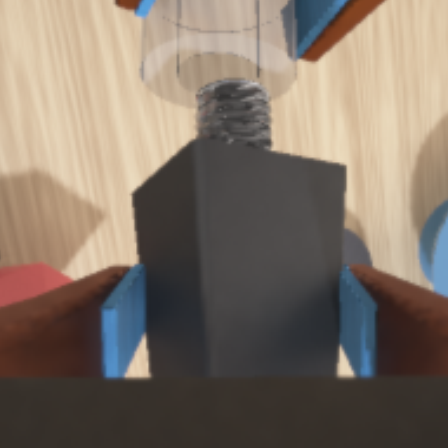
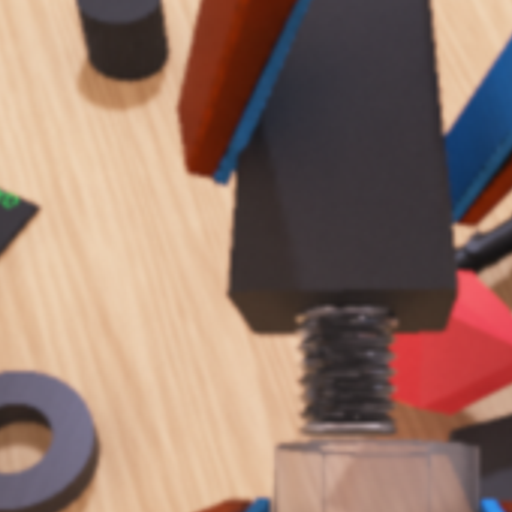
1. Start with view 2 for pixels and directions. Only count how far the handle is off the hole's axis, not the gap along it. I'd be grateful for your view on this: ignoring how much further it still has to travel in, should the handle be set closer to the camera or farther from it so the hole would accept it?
closer
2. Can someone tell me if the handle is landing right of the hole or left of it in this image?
It's landing left of it.
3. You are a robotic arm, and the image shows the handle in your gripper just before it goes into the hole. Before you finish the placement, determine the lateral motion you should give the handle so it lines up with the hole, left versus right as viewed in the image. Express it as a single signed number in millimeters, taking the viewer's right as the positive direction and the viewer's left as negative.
+4.4 mm
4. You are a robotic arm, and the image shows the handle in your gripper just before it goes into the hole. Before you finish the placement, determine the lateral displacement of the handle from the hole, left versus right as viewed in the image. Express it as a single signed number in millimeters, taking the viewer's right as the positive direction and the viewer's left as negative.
-4.4 mm
